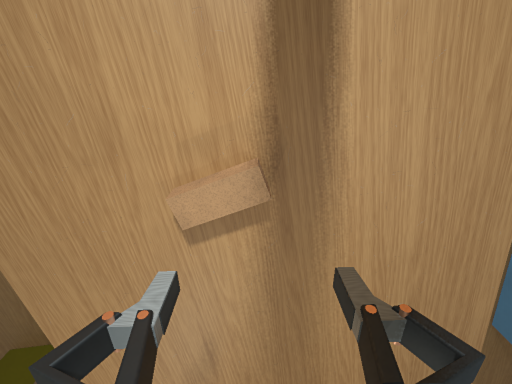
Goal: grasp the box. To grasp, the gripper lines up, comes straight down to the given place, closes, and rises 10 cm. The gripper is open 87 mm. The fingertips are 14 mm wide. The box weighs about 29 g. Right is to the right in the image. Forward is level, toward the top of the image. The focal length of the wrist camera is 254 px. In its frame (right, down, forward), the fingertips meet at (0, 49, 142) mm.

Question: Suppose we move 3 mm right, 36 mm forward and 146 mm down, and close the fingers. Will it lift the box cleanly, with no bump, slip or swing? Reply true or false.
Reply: false

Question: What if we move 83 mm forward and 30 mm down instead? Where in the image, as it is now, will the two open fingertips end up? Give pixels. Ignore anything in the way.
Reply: (175, 120) and (335, 117)

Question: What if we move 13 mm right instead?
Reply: (201, 280) and (356, 276)

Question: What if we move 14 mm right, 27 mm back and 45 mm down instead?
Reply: (217, 266) and (330, 264)
